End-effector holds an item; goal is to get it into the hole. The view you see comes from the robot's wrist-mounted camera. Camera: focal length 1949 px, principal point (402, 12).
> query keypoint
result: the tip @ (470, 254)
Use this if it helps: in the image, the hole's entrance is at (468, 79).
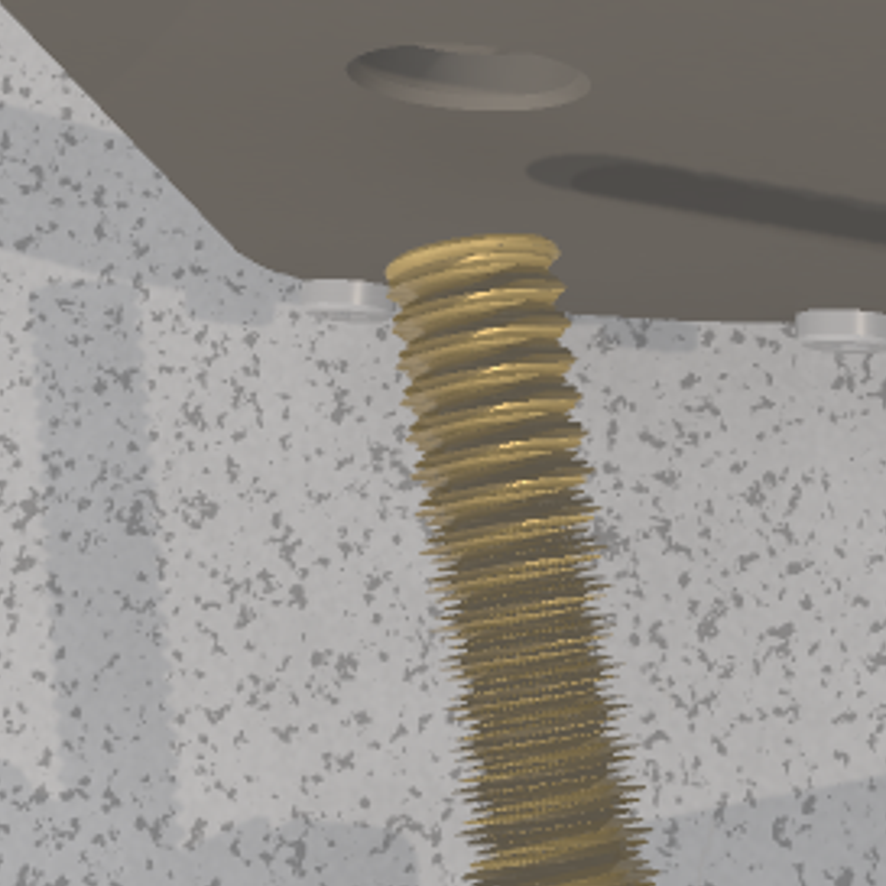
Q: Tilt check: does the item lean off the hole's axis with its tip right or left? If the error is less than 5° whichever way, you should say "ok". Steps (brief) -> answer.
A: Tip at (470, 254)
20 mm back along its center line: (540, 732)
If it were straight, that would be at (438, 734)
The difference has a component of 100.8 px right
At about 24.44 px/mm, that's 100.8 / 24.44 = 4.1 mm
Its tail end leans asin(4.1 / 20) = 12° that way, so its tip points left
=> left
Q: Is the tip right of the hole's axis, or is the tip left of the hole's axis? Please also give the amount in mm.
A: 0.6 mm right
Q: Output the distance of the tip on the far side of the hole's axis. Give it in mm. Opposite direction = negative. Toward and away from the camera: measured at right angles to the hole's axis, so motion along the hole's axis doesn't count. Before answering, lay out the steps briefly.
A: Tip at (470, 254), hole at (468, 79)
Gap along the axis ≈ 4.7 mm
Pushed straight in, it lands at (477, 150)
Its miss has a component of 70.1 px away from the camera
Scale that way ≈ 5.85 px/mm
Offset = 70.1 / 5.85 = 12.0 mm
=> 12.0
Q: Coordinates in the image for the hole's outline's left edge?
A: (358, 71)
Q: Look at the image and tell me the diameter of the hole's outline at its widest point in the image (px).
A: 219
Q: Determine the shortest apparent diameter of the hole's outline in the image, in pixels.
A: 58
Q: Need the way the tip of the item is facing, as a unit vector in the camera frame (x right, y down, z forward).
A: [-0.13, -0.93, 0.33]
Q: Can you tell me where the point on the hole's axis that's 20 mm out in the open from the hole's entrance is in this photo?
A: (431, 613)
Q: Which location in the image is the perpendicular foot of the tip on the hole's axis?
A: (460, 197)
